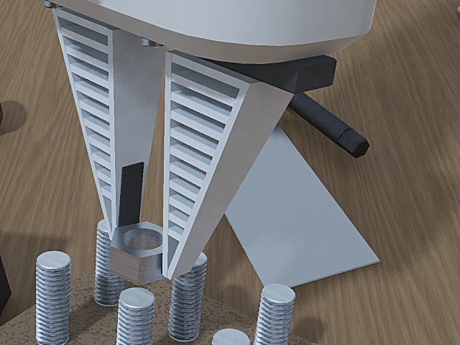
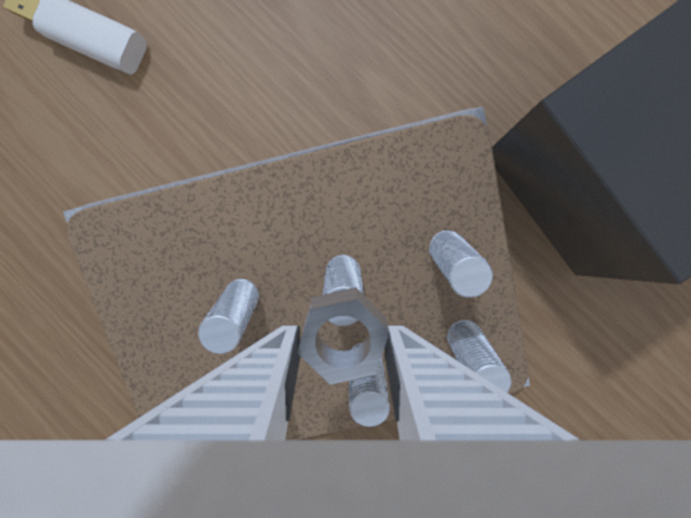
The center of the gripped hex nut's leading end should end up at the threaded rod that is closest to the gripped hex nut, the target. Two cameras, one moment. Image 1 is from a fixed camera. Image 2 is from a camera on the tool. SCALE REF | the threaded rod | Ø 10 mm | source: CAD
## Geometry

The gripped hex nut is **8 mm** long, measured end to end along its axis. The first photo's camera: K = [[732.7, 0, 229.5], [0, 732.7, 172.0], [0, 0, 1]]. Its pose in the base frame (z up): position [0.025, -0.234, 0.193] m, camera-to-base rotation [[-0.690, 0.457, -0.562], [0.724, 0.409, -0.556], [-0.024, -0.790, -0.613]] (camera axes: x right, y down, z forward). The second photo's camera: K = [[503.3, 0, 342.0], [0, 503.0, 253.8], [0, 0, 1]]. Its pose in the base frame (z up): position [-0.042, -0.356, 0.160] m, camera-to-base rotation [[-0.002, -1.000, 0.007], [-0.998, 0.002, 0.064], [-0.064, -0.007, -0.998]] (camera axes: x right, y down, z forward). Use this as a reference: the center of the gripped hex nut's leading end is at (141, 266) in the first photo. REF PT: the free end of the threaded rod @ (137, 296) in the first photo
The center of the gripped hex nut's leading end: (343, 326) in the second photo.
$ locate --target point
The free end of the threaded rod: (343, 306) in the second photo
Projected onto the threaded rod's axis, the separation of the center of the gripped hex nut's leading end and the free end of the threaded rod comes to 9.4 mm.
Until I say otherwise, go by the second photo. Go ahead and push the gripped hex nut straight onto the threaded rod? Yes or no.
No. Tilt the gripped hex nut's rear end 2 deg away from the camera, pivoting on its leading end. Move the gripped hex nut 1 mm toward the camera. Then slide it straight on.

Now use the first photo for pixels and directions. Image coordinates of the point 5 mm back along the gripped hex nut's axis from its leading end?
(142, 250)

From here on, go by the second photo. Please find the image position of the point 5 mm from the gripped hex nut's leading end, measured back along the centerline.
(343, 335)

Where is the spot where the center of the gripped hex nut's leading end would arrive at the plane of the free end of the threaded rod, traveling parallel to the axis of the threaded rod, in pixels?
(343, 310)

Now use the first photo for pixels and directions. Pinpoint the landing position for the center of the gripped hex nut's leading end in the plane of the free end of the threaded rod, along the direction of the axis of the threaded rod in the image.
(139, 295)
